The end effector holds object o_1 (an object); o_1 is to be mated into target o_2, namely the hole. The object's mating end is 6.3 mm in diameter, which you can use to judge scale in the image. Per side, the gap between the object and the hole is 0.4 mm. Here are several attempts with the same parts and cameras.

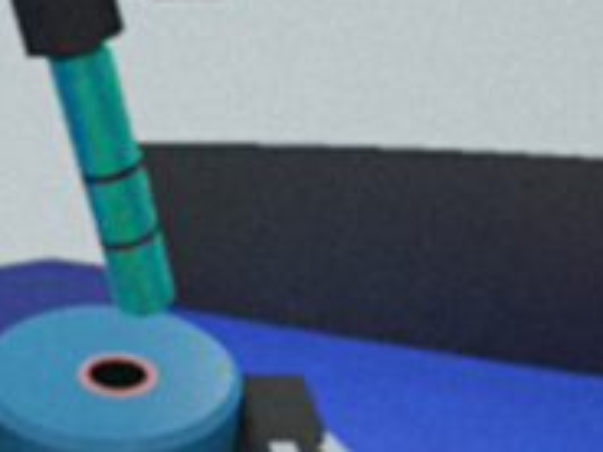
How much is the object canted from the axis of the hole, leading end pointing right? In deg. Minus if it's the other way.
15.6
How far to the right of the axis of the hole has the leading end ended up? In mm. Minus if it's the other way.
2.8
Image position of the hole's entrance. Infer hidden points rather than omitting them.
(117, 374)
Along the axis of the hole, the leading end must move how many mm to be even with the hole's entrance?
9.0 mm

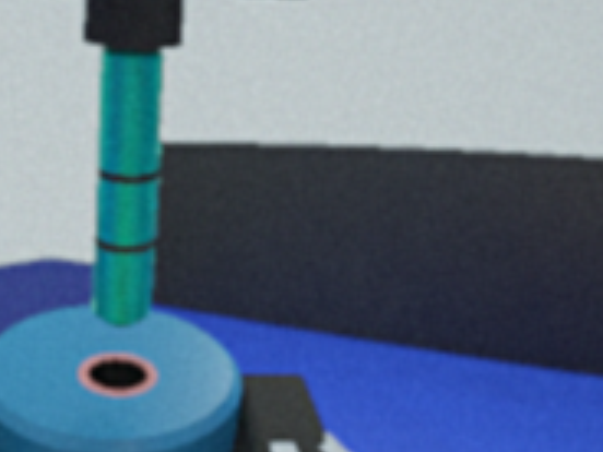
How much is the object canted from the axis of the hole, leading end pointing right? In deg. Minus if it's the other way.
0.0
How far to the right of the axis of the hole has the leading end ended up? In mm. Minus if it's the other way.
0.0
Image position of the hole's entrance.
(117, 374)
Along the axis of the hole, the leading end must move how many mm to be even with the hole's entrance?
7.4 mm

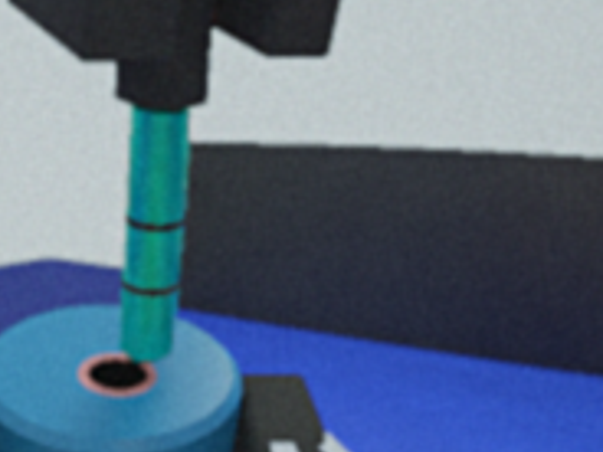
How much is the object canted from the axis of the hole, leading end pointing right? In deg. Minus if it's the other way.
-0.1
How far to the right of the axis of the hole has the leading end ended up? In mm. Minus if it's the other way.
3.0
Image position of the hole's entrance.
(117, 374)
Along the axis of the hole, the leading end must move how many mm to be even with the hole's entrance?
1.3 mm

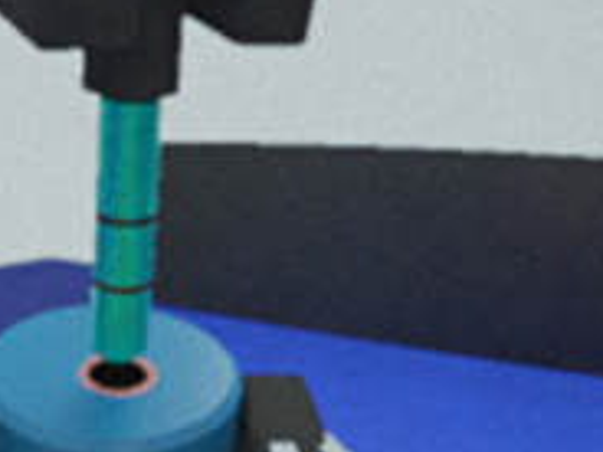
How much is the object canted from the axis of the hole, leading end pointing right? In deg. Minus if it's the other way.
0.0
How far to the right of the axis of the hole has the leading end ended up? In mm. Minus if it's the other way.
0.0
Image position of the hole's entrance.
(117, 374)
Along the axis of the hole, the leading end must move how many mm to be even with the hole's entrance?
2.8 mm

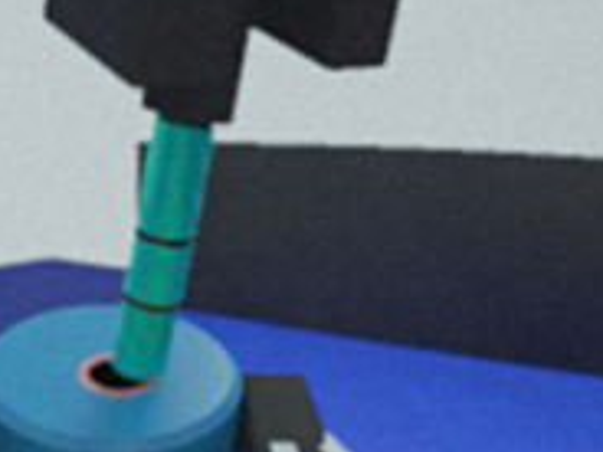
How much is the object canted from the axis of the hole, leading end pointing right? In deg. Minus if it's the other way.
-6.8
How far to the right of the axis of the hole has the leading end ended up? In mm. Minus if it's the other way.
2.2
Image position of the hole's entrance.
(117, 374)
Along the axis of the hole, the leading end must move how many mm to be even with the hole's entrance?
0.4 mm

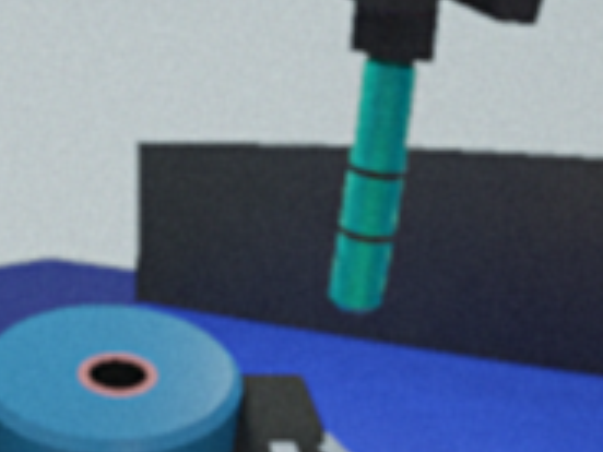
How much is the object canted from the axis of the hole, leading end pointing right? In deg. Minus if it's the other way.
-0.2
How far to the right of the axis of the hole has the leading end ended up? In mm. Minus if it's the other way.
26.6
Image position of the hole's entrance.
(117, 374)
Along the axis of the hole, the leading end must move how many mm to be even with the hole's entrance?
7.2 mm

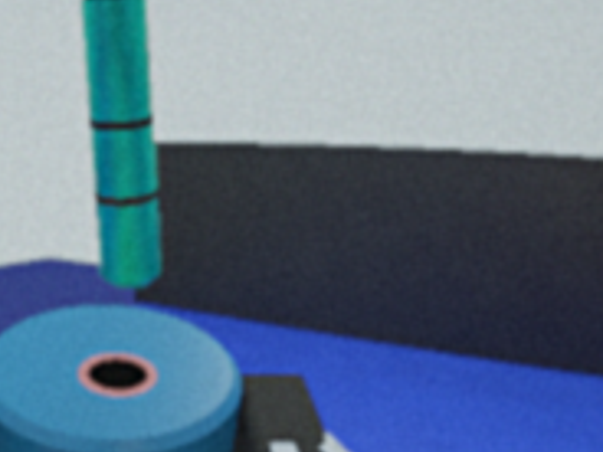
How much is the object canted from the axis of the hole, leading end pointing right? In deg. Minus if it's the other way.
5.7
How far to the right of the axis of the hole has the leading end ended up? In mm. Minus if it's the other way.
0.9
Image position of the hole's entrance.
(117, 374)
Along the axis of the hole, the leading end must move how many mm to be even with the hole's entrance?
13.0 mm
